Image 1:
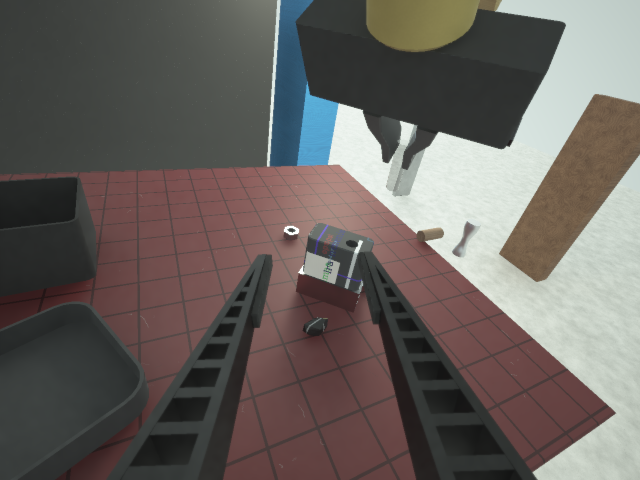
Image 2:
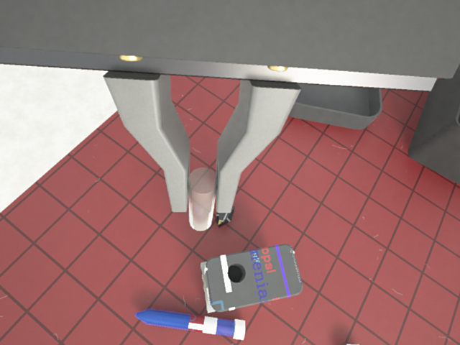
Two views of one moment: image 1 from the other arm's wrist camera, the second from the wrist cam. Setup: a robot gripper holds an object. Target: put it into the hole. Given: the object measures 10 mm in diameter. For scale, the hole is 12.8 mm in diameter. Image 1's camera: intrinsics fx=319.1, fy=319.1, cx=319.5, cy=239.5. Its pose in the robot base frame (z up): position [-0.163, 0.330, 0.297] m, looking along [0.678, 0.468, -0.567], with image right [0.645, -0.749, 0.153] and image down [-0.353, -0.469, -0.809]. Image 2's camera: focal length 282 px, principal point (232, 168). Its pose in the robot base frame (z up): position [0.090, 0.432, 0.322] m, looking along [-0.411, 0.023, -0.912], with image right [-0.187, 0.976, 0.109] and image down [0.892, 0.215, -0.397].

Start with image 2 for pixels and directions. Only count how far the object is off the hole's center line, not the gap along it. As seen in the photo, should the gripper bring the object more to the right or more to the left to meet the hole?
It should bring it more to the right.
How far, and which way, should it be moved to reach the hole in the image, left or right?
25.7 mm right
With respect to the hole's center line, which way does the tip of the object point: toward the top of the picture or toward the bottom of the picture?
down
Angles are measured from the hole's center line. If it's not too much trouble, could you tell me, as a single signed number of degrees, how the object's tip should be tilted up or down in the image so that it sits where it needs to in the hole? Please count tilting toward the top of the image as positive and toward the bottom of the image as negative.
+7°
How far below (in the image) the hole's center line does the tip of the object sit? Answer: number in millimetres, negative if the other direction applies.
-17.6
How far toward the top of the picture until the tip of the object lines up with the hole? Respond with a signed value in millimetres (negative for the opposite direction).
-17.6
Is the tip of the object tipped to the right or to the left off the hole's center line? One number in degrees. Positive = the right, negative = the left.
-1
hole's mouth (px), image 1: (352, 243)
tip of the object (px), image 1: (391, 188)
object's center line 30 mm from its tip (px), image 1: (401, 153)
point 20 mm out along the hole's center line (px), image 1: (356, 227)
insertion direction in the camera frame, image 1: [-0.15, 0.81, 0.57]
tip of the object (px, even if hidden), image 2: (200, 220)
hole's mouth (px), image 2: (236, 273)
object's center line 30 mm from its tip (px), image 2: (202, 191)
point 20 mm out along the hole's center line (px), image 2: (240, 271)
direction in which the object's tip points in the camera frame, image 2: [-0.12, 0.51, 0.85]
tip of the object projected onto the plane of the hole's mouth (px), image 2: (200, 246)
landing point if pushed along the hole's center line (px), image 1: (368, 263)
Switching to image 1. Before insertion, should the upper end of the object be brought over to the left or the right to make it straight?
right
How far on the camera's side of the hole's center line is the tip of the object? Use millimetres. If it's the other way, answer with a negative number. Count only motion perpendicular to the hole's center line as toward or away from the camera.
23.5
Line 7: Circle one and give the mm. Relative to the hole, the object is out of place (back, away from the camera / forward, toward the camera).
Forward, toward the camera, 23.5 mm
